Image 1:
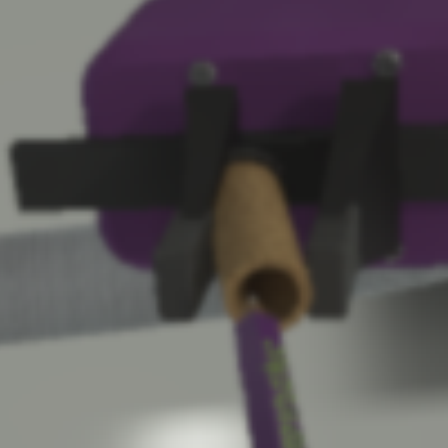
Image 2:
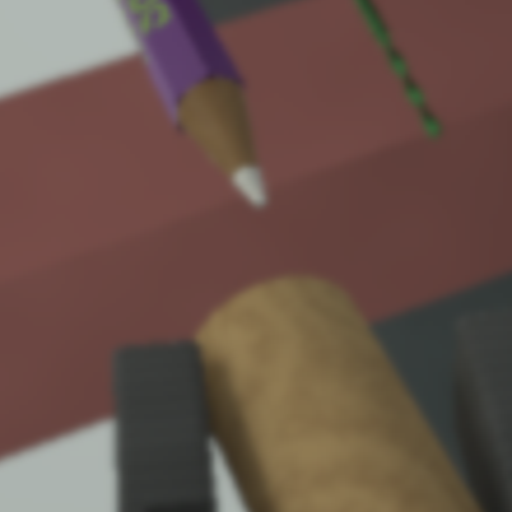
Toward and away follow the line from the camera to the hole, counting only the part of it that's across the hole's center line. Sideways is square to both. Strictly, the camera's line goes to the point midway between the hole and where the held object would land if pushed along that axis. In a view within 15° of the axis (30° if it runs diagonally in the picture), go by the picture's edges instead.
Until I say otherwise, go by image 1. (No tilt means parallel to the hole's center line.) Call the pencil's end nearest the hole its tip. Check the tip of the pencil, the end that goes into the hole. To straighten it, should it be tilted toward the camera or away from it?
Toward the camera

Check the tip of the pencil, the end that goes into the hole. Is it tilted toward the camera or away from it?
Away from it

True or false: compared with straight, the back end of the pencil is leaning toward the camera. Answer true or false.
true

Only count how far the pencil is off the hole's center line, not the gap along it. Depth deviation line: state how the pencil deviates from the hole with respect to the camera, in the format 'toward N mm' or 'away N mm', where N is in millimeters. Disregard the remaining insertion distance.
toward 4.8 mm

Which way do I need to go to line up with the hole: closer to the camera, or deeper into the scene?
Deeper into the scene.

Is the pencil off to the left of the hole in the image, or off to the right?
It's off to the left.

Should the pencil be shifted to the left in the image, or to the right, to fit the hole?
It should be shifted to the right.

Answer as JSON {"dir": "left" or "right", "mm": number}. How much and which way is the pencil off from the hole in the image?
{"dir": "left", "mm": 2.6}
